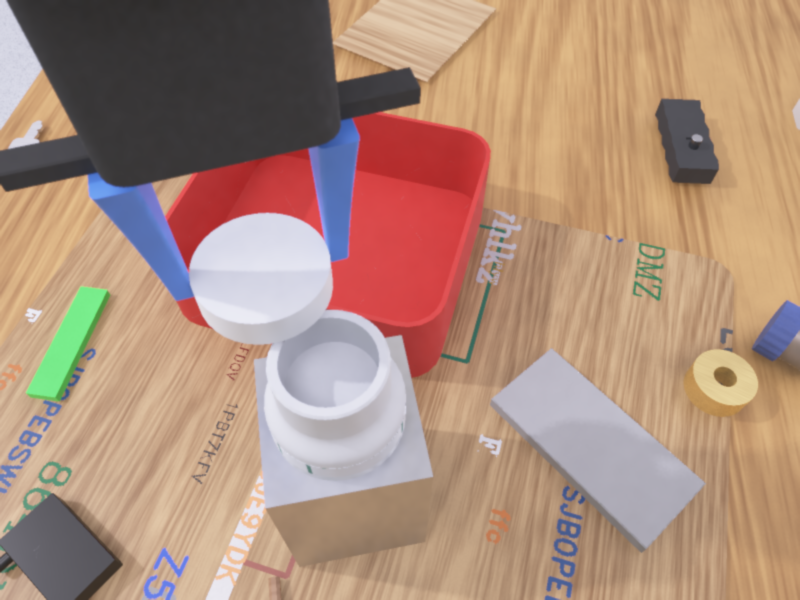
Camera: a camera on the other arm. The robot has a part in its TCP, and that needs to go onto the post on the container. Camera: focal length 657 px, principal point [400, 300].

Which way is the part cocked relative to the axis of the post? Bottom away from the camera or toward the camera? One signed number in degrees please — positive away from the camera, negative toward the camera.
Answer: -1
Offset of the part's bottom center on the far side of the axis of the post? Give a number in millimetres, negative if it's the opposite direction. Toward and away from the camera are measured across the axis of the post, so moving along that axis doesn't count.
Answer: 32.3
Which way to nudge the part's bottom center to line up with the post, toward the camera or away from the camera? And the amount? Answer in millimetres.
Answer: Toward, 32.3 mm
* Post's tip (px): [328, 360]
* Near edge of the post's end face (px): [342, 413]
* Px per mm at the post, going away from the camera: 2.8
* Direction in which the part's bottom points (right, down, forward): [-0.02, 0.57, 0.82]
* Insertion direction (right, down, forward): [0.00, 0.56, 0.83]
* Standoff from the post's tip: 1.7 mm
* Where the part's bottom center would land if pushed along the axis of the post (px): [266, 290]
